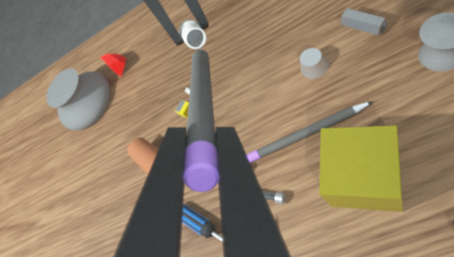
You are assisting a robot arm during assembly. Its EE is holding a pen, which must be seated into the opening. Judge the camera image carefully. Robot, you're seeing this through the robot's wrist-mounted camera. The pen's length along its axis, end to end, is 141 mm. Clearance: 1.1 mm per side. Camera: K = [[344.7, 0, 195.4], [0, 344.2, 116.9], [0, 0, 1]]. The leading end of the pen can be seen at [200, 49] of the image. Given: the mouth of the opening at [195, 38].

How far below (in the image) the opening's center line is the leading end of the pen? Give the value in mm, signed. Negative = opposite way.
5.1

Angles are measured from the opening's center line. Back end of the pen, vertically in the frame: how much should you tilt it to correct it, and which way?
4°, up

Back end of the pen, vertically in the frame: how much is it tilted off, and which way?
4°, down

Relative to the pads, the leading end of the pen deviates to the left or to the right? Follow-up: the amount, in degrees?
0°

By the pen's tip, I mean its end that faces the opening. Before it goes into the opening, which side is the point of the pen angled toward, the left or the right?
It's angled toward the right.

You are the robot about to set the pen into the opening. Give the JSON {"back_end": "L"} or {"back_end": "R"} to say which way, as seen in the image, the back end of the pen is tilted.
{"back_end": "L"}
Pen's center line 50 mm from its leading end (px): [200, 74]
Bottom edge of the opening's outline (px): [195, 47]
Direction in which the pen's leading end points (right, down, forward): [0.01, -0.43, 0.90]

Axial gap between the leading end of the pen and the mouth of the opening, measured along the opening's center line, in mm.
Hard to tell from nearly end-on: probably 0 to 17 mm. A side view would settle it.
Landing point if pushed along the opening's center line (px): [197, 45]
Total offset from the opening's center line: 5.3 mm
